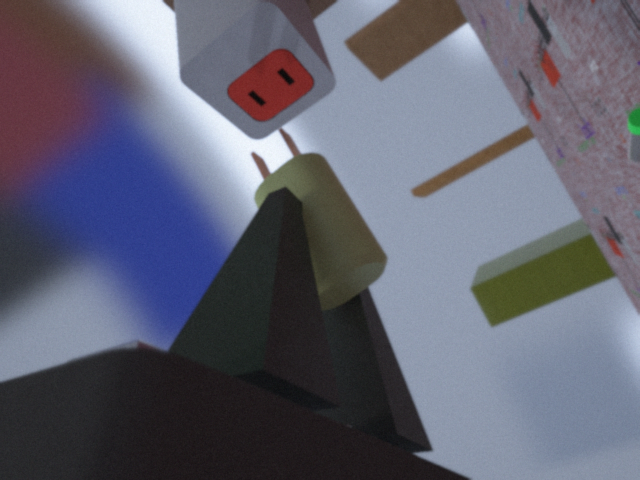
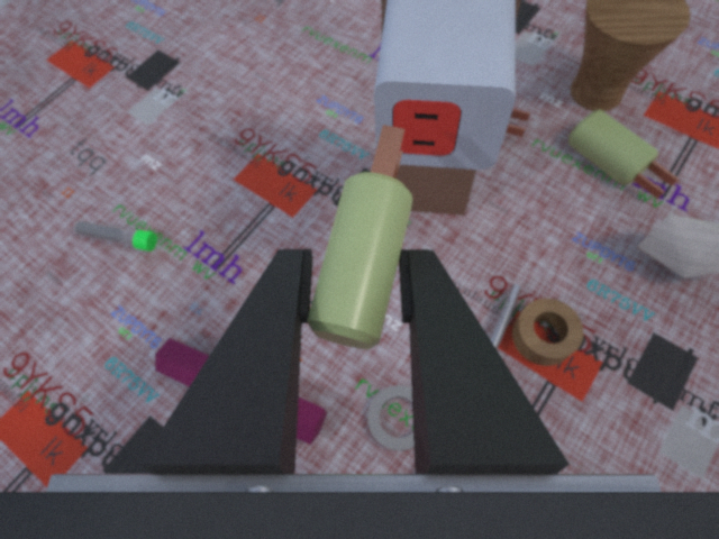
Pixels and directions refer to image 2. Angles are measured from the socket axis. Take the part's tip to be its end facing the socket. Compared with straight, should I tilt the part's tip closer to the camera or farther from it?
Farther from the camera.
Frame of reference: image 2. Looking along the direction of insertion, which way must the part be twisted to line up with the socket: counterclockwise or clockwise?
counterclockwise
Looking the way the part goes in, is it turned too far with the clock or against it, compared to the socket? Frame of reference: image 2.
With it
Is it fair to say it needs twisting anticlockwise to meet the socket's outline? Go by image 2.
Yes
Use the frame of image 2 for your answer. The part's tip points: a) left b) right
b
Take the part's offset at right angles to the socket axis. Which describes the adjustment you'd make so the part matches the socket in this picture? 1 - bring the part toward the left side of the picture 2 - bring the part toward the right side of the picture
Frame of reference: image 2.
2
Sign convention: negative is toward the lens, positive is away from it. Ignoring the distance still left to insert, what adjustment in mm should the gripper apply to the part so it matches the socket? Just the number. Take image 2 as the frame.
10.1
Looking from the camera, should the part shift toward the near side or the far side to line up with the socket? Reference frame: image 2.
Far side
